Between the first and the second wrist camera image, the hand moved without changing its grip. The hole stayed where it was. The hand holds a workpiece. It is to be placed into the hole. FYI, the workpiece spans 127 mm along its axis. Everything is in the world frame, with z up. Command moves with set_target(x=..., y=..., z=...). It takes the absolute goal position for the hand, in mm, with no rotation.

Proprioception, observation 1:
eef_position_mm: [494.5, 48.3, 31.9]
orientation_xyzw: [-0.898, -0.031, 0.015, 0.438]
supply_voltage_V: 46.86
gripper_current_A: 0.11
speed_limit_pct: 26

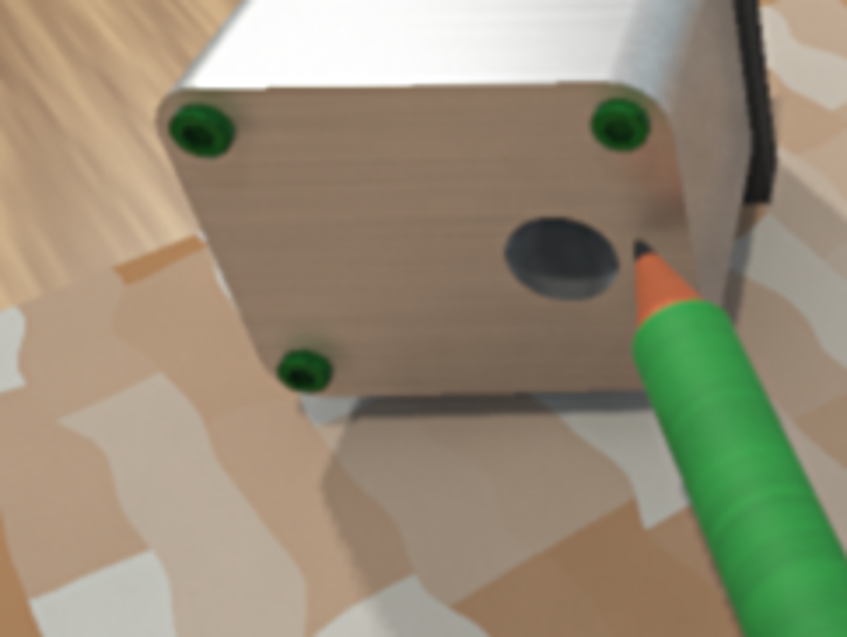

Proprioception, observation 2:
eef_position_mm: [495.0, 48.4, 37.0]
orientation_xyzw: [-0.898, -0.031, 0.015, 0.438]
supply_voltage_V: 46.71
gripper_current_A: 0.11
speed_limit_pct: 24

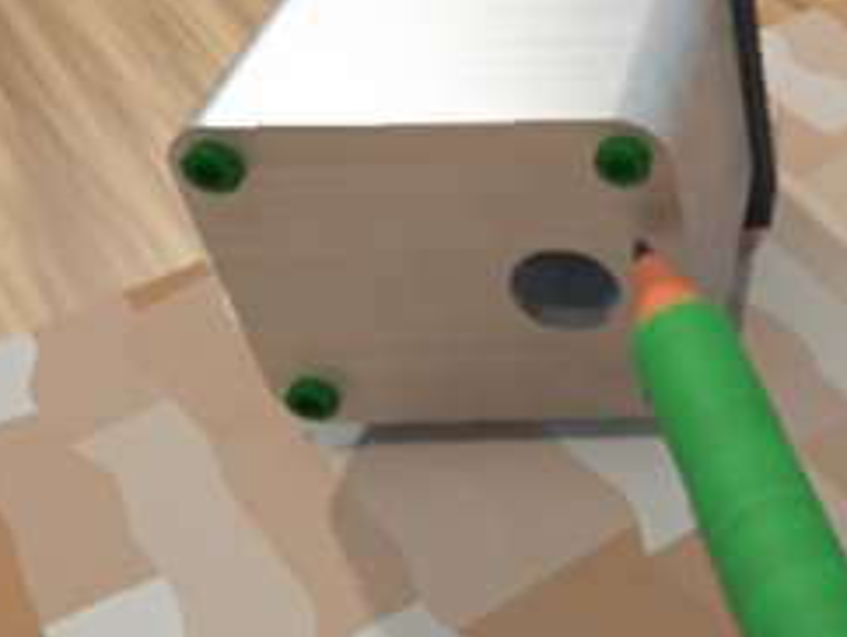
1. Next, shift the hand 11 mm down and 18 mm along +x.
set_target(x=513.0, y=48.4, z=26.0)

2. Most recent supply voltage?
46.71 V

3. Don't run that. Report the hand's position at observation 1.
[494.5, 48.3, 31.9]
